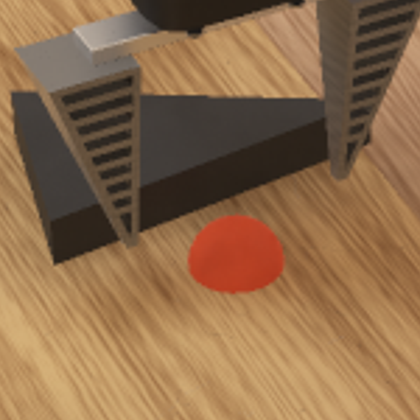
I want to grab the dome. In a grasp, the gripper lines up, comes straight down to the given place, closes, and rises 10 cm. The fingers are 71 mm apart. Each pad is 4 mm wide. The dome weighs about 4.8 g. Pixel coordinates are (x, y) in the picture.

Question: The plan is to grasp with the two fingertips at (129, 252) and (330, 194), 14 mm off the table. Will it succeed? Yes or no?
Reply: No
